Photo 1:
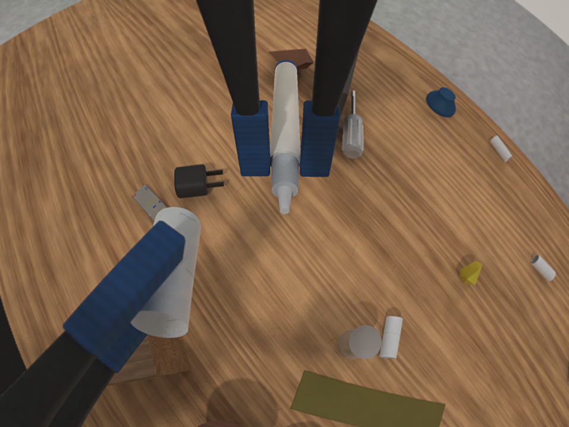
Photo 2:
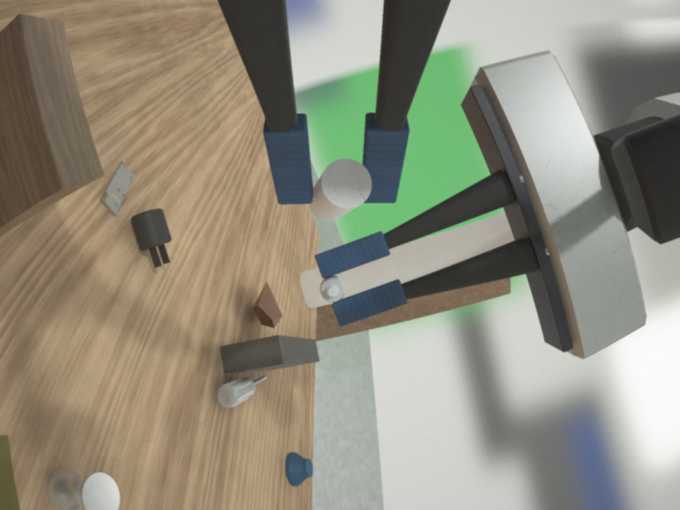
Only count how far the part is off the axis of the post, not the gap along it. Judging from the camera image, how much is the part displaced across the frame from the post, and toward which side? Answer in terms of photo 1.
33.5 mm toward the left
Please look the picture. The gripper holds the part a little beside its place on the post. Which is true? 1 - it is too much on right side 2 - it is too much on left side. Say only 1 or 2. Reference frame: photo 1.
2
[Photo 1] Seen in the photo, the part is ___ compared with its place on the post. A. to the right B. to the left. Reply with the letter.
B
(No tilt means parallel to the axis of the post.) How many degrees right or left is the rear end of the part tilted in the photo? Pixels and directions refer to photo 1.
3° right.
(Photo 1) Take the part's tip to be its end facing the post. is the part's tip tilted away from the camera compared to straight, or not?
yes
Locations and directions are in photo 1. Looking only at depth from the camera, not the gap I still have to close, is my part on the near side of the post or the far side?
It's on the near side.
